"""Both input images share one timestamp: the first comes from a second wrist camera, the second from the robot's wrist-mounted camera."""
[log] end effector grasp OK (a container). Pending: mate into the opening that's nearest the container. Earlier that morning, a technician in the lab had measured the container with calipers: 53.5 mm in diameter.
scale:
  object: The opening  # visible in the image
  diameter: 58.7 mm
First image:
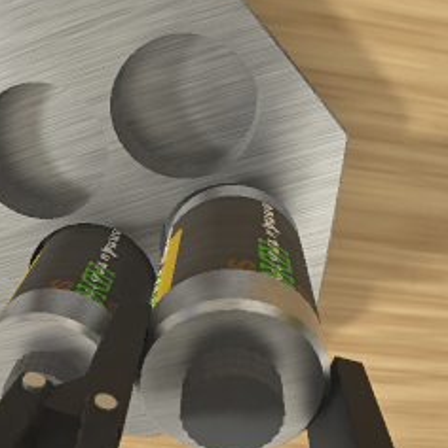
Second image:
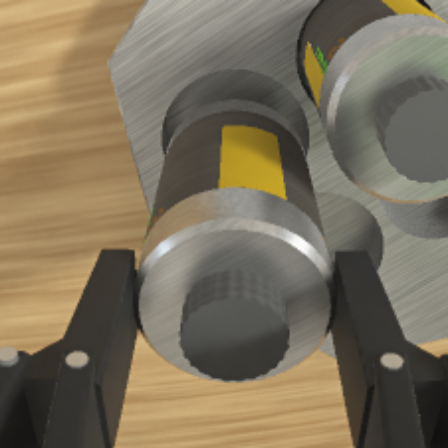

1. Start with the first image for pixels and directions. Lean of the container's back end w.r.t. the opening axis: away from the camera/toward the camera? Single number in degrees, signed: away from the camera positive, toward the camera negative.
0
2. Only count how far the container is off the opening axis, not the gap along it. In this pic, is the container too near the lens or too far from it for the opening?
Too near
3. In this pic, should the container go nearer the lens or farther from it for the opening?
Farther
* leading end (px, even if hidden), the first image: (233, 246)
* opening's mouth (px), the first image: (229, 249)
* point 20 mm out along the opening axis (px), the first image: (228, 270)
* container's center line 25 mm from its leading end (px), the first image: (233, 274)
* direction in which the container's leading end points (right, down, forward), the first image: [0.00, -0.36, 0.93]
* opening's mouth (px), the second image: (235, 140)
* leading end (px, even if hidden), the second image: (235, 163)
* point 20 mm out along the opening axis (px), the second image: (235, 160)
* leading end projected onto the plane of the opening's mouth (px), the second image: (235, 154)
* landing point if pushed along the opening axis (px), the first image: (233, 237)
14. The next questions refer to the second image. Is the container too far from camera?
Yes
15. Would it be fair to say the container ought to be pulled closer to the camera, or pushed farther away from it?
pulled
